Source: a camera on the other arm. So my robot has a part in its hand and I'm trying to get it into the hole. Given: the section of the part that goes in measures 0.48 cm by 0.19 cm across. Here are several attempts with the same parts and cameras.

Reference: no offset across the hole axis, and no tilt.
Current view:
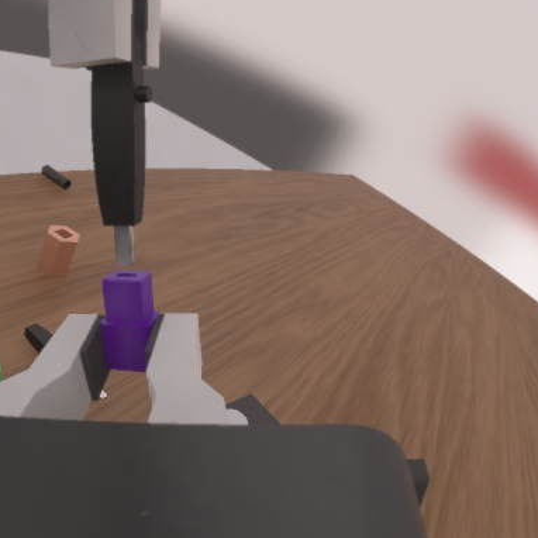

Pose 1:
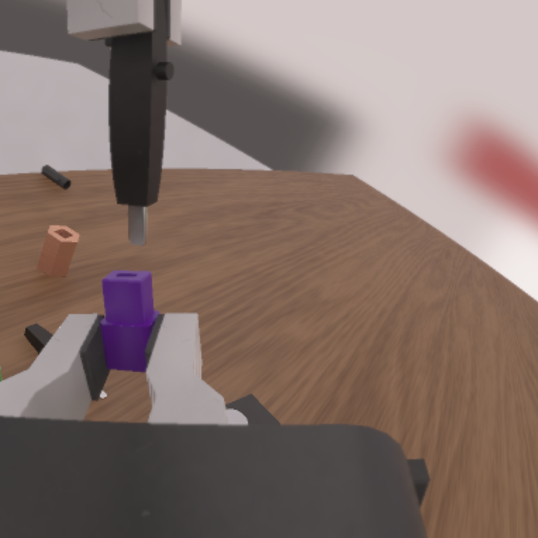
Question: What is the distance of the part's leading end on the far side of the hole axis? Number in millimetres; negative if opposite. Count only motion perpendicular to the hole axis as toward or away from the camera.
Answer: -1.6
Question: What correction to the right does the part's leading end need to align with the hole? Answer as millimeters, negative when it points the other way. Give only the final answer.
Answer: -3.4
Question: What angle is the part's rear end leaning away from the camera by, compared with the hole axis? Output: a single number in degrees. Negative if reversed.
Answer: -5
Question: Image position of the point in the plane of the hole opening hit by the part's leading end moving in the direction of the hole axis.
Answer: [140, 275]
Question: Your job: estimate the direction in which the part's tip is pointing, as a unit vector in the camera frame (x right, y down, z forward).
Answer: [-0.07, 0.88, 0.48]
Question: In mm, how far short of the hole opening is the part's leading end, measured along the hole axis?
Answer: 8.0 mm

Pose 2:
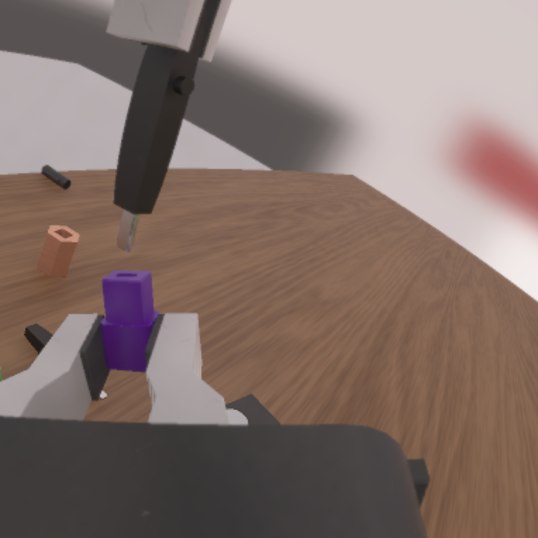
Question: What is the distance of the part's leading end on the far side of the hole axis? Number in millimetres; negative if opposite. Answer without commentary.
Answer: -1.2
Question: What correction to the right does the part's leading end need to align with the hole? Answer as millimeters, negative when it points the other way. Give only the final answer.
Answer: 0.3
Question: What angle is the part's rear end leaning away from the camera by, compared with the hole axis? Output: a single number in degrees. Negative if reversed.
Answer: -6
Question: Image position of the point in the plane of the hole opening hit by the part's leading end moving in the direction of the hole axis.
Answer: [125, 276]
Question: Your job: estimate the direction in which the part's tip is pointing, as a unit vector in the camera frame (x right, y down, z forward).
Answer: [-0.29, 0.86, 0.41]
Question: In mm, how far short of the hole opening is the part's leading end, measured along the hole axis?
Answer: 7.0 mm

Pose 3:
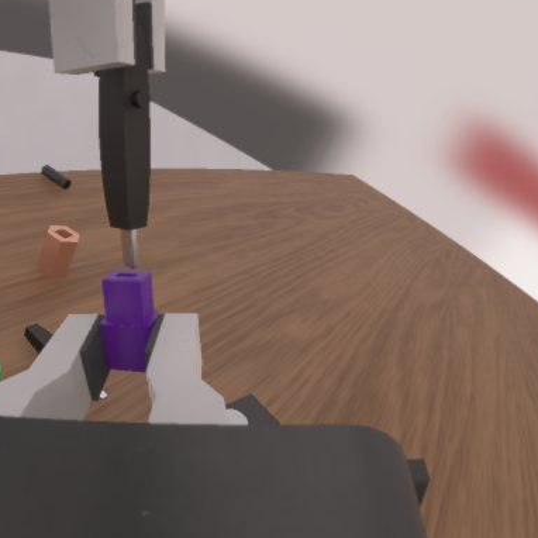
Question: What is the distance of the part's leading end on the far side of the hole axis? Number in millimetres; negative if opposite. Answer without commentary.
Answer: 1.6
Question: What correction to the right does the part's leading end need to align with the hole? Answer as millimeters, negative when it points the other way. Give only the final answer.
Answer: -1.3
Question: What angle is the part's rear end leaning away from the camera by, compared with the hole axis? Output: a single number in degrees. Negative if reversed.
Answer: 0
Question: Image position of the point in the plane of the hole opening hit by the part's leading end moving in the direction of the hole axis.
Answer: [131, 272]
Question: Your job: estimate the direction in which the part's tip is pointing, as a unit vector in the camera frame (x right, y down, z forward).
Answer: [-0.02, 0.91, 0.41]
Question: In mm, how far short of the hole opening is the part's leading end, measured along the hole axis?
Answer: 1.5 mm

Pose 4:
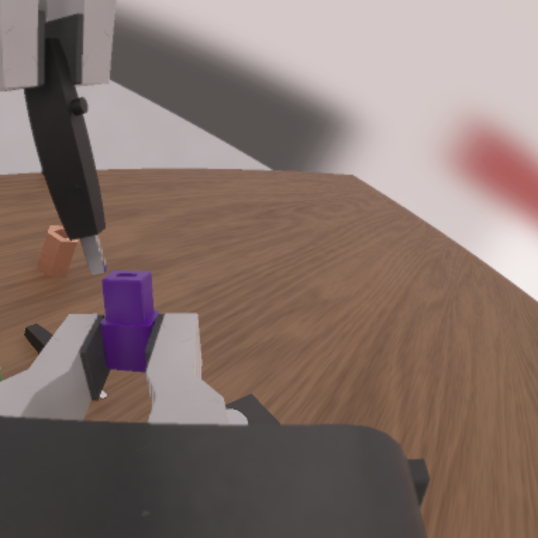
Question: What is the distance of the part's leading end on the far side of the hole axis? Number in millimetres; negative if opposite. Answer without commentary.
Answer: 2.8
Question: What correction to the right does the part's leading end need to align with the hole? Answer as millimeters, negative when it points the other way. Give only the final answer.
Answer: 6.7
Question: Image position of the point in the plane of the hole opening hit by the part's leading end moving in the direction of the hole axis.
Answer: [99, 274]
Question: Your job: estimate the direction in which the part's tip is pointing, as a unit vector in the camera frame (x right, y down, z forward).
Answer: [0.17, 0.87, 0.45]
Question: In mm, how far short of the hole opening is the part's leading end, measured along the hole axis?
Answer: 0.5 mm

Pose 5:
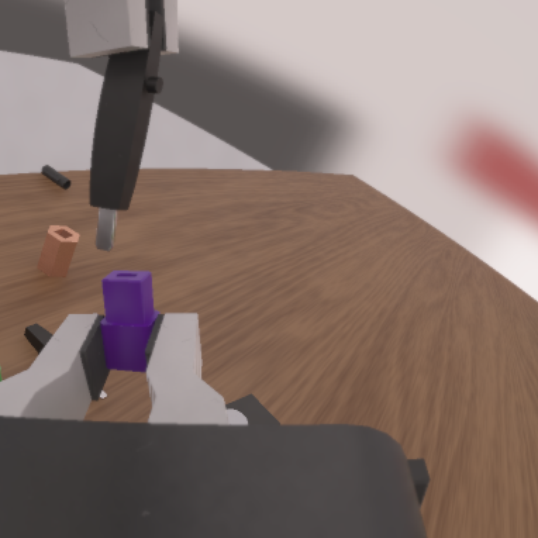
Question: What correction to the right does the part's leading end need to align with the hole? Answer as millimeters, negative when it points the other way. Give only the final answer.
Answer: 5.1
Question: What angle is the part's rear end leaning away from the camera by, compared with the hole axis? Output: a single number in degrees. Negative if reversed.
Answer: 4
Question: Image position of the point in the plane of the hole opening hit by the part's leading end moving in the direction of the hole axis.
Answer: [106, 276]
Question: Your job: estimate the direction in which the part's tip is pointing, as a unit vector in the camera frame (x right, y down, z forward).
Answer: [-0.18, 0.94, 0.28]
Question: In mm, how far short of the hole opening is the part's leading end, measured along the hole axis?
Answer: 6.8 mm

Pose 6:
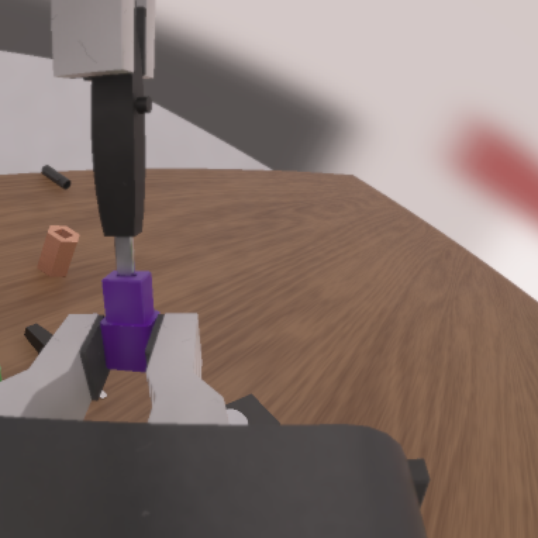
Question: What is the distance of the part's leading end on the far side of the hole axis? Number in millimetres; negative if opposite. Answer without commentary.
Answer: -0.2
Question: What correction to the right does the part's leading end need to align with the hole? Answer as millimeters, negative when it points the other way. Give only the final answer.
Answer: 0.1
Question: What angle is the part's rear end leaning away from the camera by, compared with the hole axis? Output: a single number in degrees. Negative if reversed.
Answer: 0
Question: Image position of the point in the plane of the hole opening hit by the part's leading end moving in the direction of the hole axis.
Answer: [126, 275]
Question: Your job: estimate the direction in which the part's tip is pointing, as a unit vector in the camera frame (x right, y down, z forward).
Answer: [-0.02, 0.91, 0.41]
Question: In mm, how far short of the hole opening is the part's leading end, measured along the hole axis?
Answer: 0.2 mm
